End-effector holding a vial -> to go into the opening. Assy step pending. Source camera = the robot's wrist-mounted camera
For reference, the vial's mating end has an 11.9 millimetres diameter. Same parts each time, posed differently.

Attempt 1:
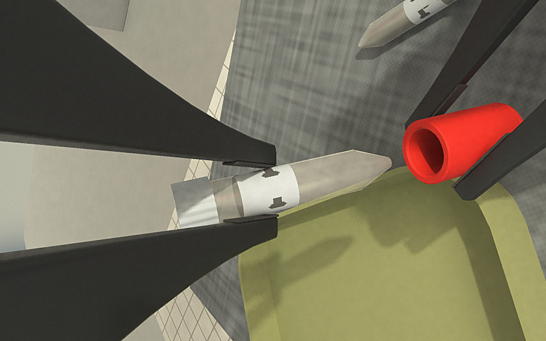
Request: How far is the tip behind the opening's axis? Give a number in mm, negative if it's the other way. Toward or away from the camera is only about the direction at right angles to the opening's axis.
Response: 5.6
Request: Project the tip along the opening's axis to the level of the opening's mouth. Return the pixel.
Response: [411, 156]
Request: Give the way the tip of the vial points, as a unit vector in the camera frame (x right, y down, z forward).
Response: [0.95, -0.21, 0.25]
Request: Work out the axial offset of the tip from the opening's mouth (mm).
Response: 8.4

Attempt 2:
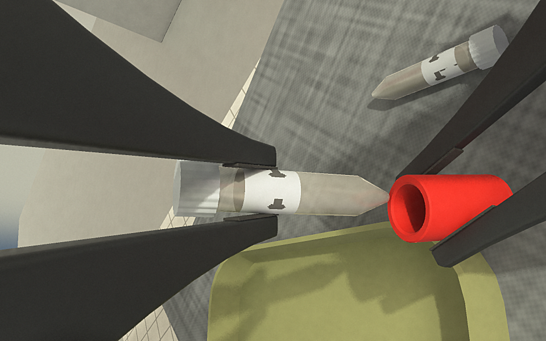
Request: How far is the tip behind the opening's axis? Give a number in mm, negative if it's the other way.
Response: 8.9
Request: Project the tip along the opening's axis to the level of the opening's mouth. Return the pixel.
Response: [387, 197]
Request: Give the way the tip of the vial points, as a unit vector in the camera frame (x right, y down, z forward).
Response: [0.94, 0.06, 0.33]
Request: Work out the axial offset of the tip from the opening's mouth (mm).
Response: 0.3

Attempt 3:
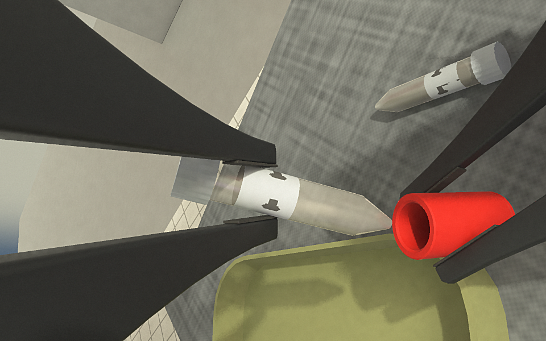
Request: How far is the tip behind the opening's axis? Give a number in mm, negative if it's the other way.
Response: 2.7
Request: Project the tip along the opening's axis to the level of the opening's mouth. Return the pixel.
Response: [405, 223]
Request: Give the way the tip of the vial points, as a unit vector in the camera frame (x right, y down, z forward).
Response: [0.94, 0.26, 0.22]
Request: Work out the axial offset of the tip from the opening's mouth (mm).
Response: 5.7

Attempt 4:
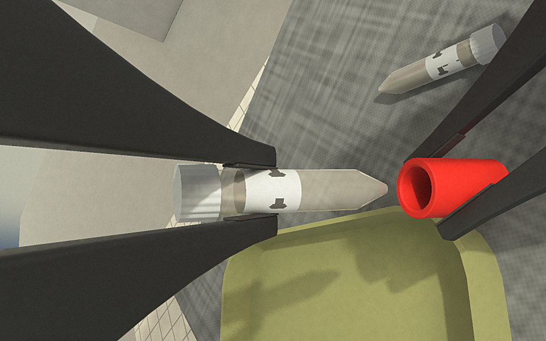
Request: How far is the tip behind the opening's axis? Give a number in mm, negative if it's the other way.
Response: 0.0
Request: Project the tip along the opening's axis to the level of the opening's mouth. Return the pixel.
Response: [414, 188]
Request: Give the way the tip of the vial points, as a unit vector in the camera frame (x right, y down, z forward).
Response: [0.93, 0.00, 0.36]
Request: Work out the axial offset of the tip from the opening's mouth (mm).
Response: 11.1
